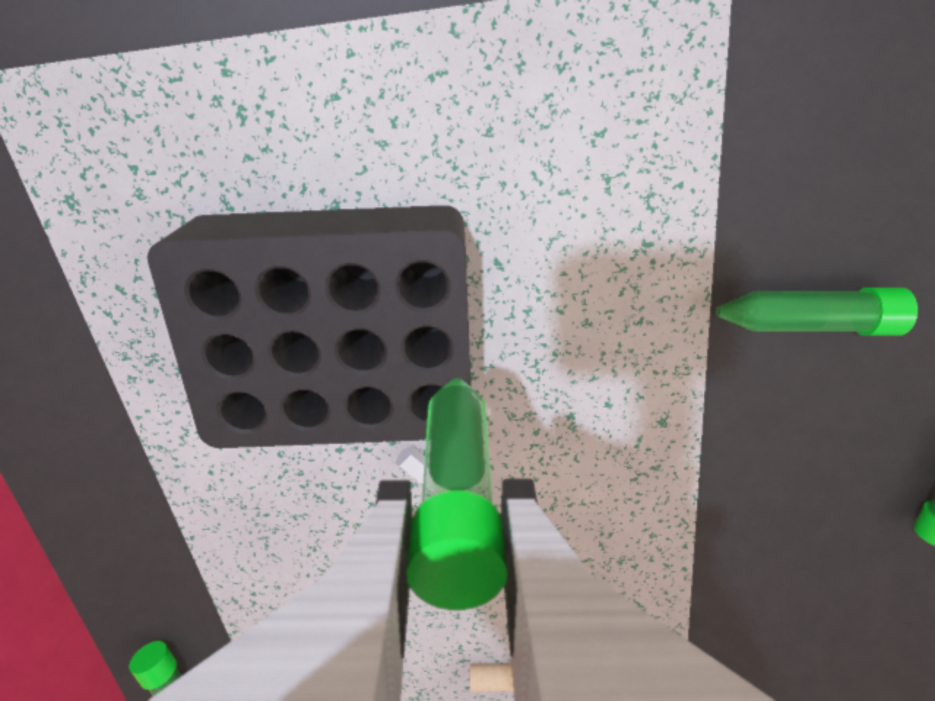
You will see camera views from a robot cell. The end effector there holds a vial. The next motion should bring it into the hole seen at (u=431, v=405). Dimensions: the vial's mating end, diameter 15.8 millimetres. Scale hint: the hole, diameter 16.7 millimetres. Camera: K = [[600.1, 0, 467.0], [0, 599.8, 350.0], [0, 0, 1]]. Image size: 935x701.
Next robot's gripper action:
Shift the vial 8 mm left and 31 mm to the far side. Then guide it straight in.

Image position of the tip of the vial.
[457, 383]

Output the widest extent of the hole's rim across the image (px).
45 px

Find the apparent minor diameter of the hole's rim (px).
38 px

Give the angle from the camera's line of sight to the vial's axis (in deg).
30.3°

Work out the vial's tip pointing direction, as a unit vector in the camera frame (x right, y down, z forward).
[-0.01, -0.46, 0.89]

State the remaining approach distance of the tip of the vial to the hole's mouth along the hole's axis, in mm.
37 mm

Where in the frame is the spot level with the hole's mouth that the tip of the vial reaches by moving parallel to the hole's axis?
[456, 331]
